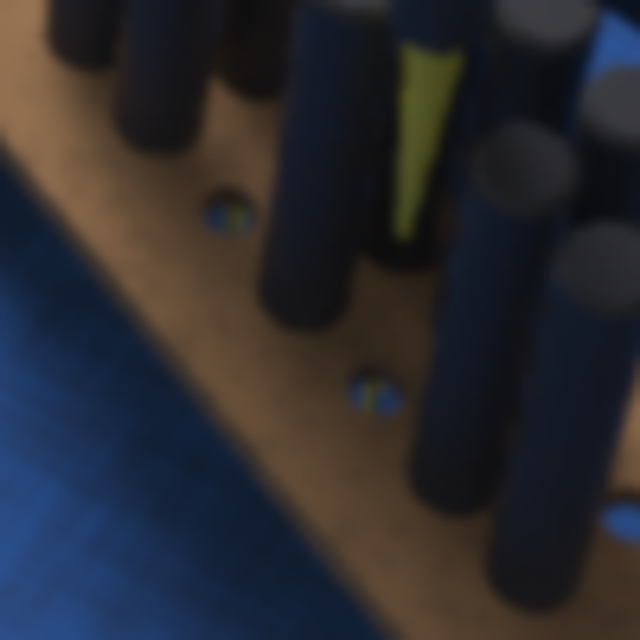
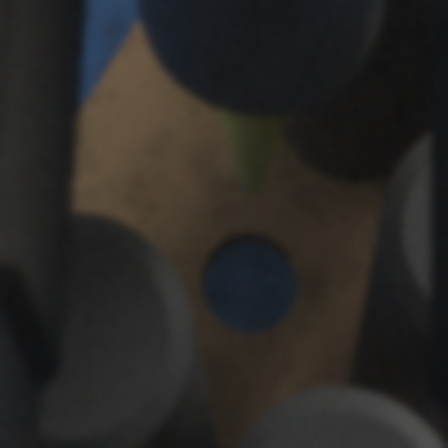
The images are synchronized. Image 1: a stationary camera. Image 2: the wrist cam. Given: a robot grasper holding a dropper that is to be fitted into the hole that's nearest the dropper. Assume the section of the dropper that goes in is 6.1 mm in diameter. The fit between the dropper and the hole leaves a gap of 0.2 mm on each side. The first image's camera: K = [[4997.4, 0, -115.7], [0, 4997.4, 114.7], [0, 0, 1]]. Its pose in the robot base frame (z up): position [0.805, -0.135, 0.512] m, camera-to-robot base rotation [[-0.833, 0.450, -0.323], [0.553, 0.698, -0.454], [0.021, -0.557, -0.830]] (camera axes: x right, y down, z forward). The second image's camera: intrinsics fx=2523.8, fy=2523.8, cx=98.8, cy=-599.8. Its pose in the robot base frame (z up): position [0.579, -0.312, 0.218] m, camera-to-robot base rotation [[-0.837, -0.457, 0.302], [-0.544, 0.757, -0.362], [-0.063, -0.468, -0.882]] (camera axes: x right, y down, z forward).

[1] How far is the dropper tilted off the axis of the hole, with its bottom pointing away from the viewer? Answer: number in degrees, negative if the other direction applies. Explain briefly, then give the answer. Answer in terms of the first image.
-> Bottom at (403, 232)
30 mm back along its center line: (431, 65)
If it were straight, that would be at (435, 71)
The difference has a component of 5.4 px away from the viewer
At about 8.15 px/mm, that's 5.4 / 8.15 = 0.7 mm
Its top leans asin(0.7 / 30) = 1° that way, so its bottom points toward the viewer
Final answer: -1
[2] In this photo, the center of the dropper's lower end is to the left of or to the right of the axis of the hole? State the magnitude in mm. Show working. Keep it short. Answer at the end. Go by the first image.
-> Bottom at (403, 232), hole at (377, 388)
Gap along the axis ≈ 30.9 mm
Pushed straight in, it lands at (373, 382)
Its miss has a component of 5.2 px to the left
Scale that way ≈ 9.11 px/mm
Offset = 5.2 / 9.11 = 0.6 mm
Final answer: 0.6 mm left
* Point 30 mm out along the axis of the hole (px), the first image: (406, 242)
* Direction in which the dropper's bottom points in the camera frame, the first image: [-0.01, 0.58, 0.82]
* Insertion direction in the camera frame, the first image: [-0.02, 0.56, 0.83]
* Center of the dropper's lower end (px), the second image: (251, 184)
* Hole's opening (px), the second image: (249, 281)
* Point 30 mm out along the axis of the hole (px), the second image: (244, 198)
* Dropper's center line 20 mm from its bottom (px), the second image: (255, 99)
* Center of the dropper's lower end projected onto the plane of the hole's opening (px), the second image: (256, 271)
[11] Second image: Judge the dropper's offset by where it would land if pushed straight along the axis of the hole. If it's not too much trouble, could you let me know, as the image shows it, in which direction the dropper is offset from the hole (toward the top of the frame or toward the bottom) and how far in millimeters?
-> Toward the top of the frame, 0.7 mm
